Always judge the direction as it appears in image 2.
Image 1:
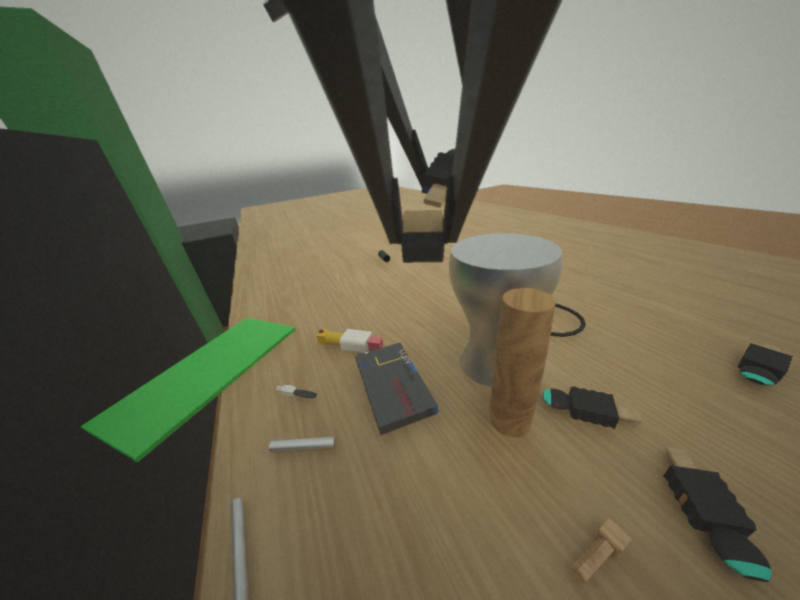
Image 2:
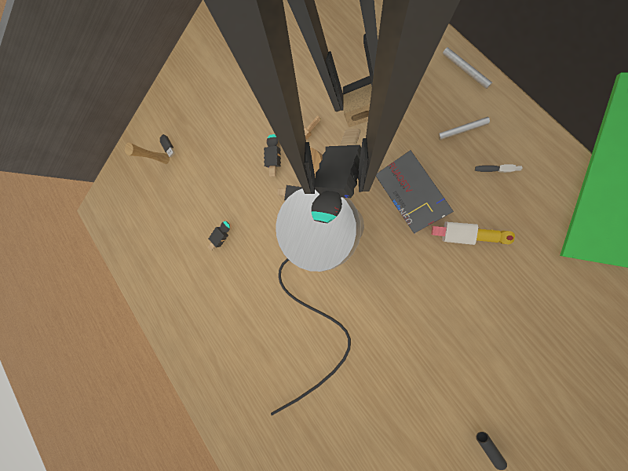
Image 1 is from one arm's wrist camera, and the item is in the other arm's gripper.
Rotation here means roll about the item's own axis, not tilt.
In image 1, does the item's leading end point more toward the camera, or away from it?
toward
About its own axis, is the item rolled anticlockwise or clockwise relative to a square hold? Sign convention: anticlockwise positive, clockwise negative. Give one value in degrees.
24
